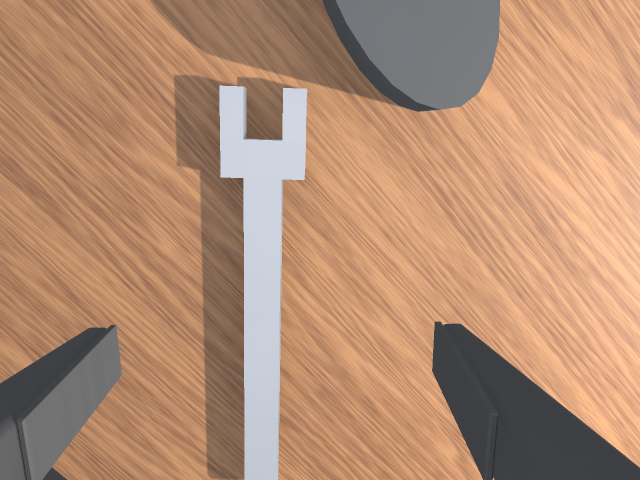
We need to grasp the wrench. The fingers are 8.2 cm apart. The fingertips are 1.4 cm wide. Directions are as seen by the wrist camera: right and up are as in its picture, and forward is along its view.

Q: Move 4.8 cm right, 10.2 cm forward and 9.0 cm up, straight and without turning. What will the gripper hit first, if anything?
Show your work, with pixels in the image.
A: Path of the gripper's tip: [276, 348] to [398, 108]
Height above the table: 13.7 cm to 1.7 cm
Nothing is in the way.
Answer: Nothing

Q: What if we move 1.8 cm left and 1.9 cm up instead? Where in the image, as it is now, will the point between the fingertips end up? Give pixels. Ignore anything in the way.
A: [209, 277]

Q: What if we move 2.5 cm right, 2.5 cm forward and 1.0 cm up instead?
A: [362, 298]

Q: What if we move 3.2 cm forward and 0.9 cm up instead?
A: [285, 298]

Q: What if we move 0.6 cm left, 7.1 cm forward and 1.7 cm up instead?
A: [278, 268]
